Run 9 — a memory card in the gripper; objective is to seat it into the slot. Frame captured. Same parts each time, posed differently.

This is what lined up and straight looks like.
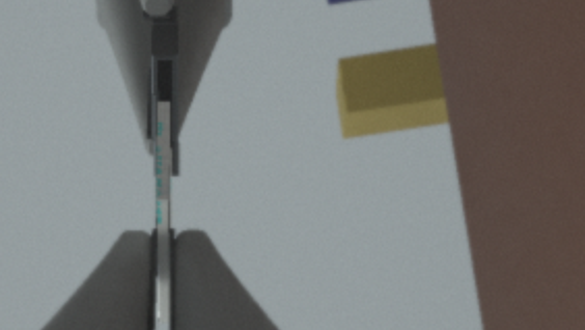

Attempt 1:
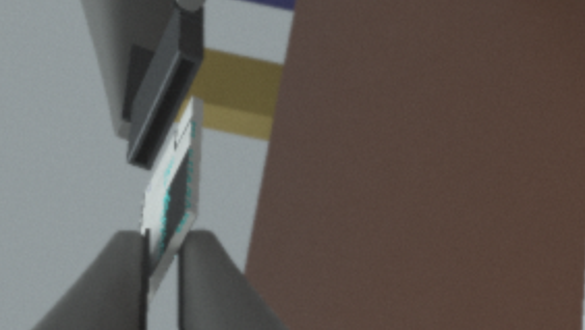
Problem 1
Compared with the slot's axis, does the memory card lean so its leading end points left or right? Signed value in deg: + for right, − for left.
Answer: +1.5
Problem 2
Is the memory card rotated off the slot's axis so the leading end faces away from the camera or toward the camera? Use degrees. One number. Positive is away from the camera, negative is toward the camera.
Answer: -3.2
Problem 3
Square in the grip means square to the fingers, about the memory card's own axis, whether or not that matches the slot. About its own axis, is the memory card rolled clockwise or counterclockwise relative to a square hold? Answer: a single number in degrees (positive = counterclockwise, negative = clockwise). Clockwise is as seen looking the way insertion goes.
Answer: -22.5
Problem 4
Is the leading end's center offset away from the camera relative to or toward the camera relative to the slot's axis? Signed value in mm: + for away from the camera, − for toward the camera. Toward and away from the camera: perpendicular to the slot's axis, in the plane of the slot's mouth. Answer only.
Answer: +0.2
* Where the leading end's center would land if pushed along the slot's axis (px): (174, 115)
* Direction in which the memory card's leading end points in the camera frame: [0.06, -0.61, 0.79]

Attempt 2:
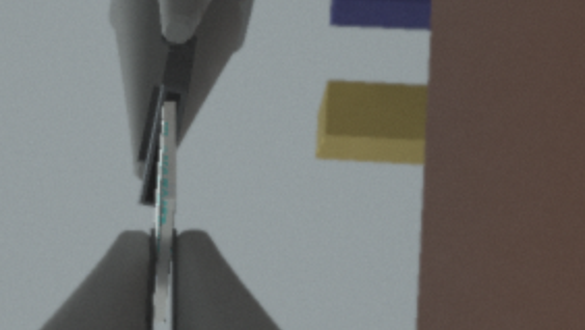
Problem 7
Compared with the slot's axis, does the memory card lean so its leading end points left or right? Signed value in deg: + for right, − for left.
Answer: -4.6
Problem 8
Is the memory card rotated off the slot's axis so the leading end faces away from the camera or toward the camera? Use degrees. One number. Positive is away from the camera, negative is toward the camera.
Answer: +1.1
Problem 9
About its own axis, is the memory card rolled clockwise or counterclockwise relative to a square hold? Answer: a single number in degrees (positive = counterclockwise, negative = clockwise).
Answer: -4.7
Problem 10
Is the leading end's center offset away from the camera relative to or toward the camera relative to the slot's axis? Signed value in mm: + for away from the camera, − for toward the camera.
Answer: -2.1
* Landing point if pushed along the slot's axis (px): (168, 140)
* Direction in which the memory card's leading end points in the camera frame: [0.01, -0.53, 0.85]
